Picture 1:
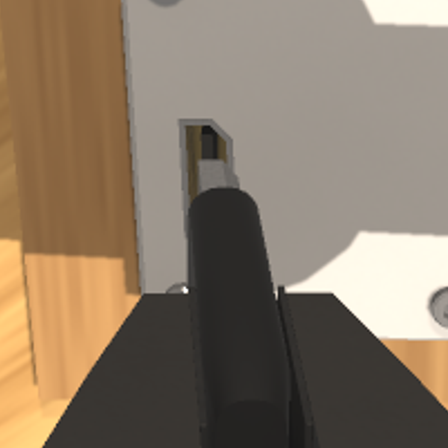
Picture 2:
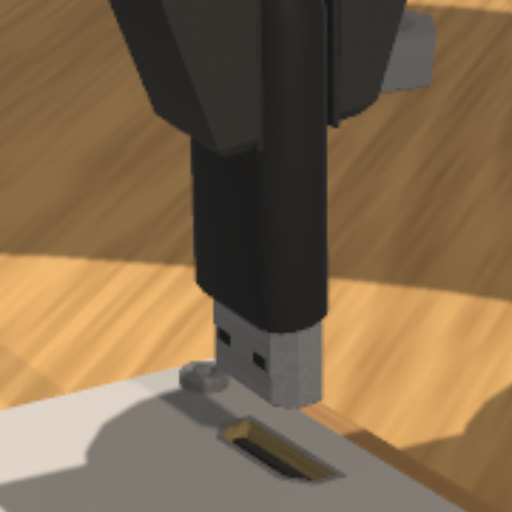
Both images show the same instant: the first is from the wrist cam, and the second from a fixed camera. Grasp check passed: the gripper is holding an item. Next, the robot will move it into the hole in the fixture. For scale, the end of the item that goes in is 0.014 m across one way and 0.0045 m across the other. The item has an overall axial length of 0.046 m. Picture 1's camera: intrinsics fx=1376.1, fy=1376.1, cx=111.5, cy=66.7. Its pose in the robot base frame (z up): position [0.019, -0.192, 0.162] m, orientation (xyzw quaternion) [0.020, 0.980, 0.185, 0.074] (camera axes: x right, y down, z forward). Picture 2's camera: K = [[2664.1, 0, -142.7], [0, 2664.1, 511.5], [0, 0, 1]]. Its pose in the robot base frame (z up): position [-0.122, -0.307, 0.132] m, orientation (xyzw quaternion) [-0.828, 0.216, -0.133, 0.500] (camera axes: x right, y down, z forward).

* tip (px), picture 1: [217, 215]
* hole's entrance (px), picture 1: [207, 179]
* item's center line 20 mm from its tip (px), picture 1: [229, 304]
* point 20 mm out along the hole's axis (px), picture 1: [194, 263]
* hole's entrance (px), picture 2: [272, 452]
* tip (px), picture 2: [262, 380]
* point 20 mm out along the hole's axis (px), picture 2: [288, 266]
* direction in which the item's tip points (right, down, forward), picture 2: [0.10, 0.84, 0.53]
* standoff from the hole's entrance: 8.1 mm
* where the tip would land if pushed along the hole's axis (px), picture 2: [256, 453]
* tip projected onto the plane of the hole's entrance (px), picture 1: [222, 184]
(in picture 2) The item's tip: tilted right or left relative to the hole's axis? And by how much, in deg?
5.0° right
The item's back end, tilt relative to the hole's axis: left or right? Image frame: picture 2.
left
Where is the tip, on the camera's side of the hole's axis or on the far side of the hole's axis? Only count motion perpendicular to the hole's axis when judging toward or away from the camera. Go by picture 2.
camera's side
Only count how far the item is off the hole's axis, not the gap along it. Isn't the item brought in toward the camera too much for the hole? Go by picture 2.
Yes
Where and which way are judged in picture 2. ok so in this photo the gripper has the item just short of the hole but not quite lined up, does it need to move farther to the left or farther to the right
farther to the right
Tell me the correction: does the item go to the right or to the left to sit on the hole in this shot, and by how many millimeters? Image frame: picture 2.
To the right, 1.6 millimeters
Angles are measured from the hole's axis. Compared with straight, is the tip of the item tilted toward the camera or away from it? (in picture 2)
The tip is tilted 5.4° away from the camera.
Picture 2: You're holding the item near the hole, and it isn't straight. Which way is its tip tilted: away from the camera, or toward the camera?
away
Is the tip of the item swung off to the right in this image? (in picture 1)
No.
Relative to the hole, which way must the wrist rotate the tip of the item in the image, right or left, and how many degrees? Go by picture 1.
Right, 6.9 degrees
